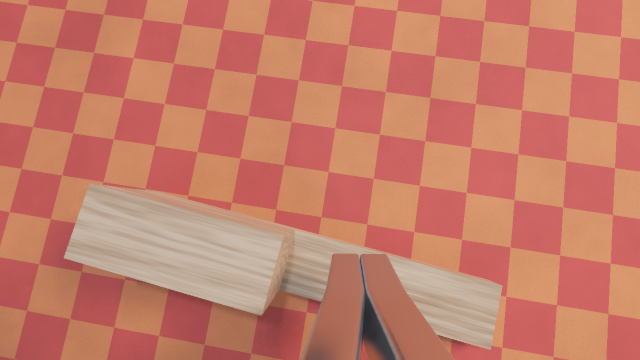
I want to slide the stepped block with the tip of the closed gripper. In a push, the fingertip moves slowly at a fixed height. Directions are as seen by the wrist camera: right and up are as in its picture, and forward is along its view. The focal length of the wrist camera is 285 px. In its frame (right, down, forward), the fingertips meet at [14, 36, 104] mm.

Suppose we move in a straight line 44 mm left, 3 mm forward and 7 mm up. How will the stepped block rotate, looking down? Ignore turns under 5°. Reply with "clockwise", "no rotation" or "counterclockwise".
no rotation

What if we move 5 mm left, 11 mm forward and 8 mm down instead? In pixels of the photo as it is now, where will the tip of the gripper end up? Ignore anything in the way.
[343, 291]

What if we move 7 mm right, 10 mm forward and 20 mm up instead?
[372, 222]
